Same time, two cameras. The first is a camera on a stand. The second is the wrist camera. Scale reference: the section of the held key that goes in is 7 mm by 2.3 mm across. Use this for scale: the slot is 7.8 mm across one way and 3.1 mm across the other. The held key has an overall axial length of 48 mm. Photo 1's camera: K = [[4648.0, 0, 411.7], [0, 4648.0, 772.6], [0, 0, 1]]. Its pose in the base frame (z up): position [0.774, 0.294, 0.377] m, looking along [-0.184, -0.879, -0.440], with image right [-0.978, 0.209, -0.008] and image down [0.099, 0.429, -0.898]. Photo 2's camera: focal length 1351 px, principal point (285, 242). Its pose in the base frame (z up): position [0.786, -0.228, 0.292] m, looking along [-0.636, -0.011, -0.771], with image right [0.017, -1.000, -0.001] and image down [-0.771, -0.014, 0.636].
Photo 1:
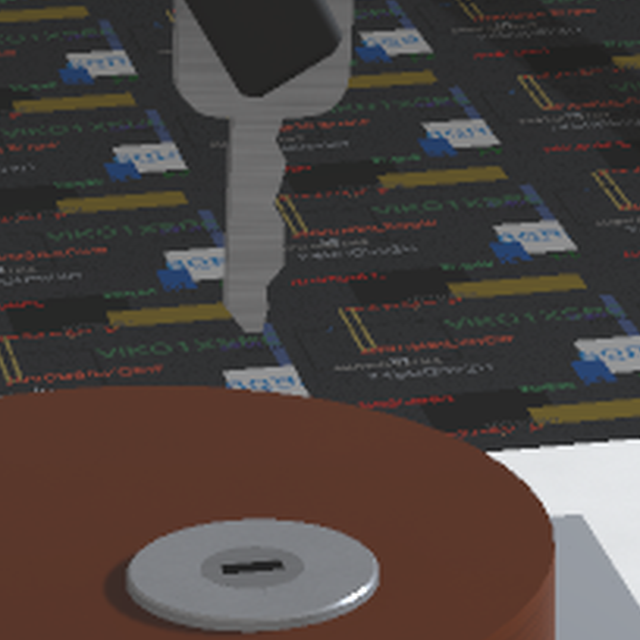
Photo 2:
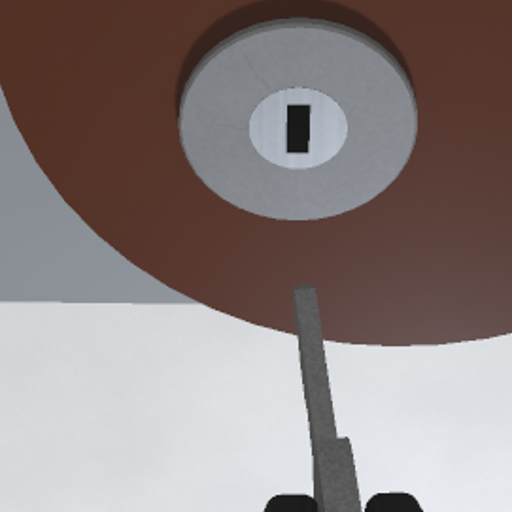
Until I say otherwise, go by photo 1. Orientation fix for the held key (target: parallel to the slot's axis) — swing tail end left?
Yes
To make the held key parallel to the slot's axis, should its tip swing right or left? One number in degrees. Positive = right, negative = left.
3
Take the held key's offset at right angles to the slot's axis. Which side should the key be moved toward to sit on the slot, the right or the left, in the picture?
left
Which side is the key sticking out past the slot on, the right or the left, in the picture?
right
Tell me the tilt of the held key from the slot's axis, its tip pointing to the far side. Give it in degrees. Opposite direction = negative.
-6
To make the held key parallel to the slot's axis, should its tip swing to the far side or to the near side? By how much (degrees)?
Far side, 6°
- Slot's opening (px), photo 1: (252, 567)
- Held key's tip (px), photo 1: (251, 329)
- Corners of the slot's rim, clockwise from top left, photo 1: (219, 565), (280, 559), (285, 569), (224, 575)
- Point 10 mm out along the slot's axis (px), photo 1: (250, 493)
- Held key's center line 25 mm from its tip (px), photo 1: (259, 127)
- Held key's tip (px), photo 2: (302, 291)
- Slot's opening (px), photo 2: (298, 129)
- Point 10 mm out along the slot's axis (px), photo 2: (298, 174)
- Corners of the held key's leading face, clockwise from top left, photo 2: (292, 285), (312, 284), (312, 296), (292, 298)
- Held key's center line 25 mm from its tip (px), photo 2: (327, 468)
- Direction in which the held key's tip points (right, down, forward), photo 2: [-0.09, -0.69, 0.72]
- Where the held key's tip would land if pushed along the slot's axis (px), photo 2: (300, 133)
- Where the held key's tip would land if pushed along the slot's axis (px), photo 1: (257, 566)
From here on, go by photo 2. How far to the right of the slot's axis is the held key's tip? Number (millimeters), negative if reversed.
0.3
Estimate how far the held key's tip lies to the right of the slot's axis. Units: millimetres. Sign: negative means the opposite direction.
0.3
